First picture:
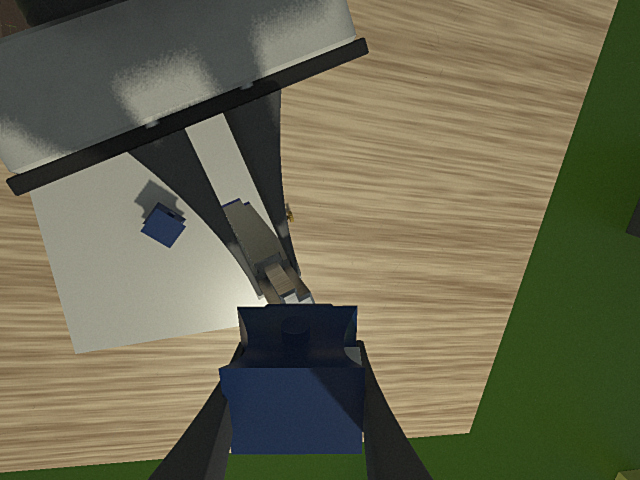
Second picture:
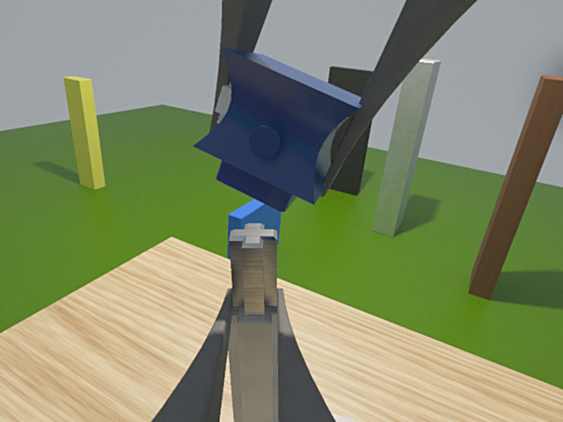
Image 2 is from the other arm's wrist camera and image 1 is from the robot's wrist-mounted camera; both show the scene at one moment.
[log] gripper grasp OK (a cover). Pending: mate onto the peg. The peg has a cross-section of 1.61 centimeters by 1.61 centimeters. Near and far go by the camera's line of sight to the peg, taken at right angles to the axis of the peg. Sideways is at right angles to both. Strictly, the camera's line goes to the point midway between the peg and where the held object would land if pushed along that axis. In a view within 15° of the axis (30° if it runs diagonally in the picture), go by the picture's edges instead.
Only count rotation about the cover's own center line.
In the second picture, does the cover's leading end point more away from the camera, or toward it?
Away
